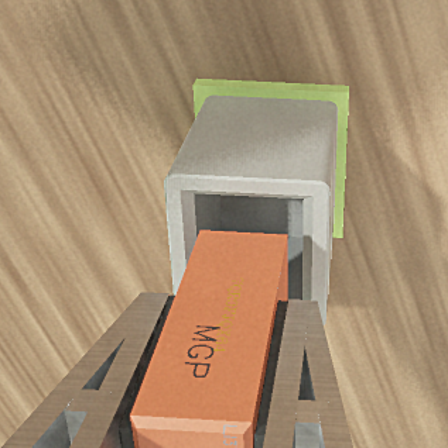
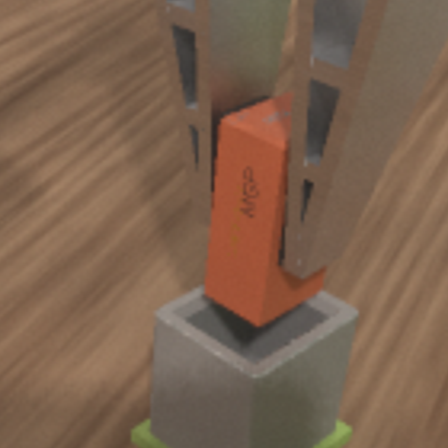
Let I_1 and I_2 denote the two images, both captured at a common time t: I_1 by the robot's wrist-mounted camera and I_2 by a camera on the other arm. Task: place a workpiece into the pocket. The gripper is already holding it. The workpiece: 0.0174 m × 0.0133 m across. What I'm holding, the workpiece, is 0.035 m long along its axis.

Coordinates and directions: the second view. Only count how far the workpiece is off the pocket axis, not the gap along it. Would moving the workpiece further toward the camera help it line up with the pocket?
Yes
